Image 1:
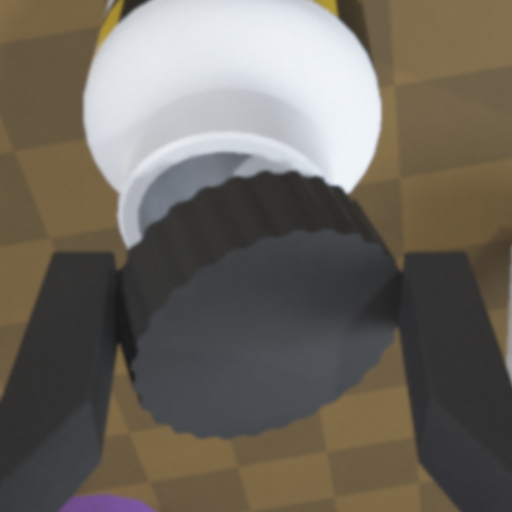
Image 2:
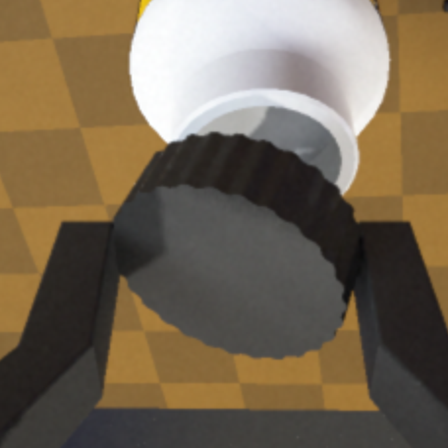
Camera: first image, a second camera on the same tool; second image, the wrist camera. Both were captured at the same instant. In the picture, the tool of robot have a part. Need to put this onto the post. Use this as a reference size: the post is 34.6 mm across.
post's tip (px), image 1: (228, 223)
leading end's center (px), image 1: (245, 278)
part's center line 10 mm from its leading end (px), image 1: (268, 328)
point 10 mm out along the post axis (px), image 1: (226, 268)
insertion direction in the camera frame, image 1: [0.00, -0.57, 0.82]
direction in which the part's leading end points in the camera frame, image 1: [-0.33, -0.55, 0.77]
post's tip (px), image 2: (263, 165)
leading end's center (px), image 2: (248, 223)
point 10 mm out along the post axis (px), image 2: (264, 206)
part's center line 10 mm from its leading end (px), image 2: (228, 267)
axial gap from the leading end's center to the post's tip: 12.9 mm
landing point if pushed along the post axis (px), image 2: (247, 169)
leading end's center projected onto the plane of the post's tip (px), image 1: (246, 219)
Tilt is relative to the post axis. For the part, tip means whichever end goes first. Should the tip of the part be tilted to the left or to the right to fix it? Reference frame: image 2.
The tip should be tilted to the left.
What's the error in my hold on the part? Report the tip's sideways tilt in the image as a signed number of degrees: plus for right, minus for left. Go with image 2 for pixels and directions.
19°
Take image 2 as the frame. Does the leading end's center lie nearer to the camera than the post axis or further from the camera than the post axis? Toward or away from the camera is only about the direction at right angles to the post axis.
further
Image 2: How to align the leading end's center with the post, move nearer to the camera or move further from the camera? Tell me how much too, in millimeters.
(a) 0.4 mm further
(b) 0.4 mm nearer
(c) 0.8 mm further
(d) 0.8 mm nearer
d
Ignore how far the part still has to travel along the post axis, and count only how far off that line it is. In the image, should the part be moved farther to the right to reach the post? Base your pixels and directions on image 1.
No
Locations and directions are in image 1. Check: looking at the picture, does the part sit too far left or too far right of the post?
Too far right
